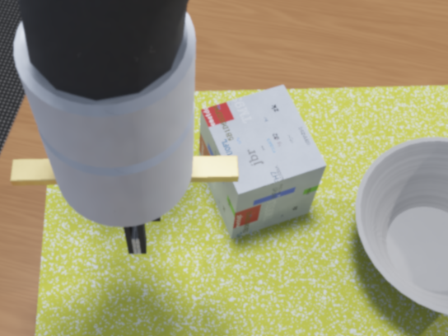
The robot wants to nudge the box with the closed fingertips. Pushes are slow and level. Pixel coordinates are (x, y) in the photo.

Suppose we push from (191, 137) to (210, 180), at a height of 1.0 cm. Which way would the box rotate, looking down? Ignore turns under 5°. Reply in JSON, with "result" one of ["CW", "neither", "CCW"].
{"result": "CCW"}
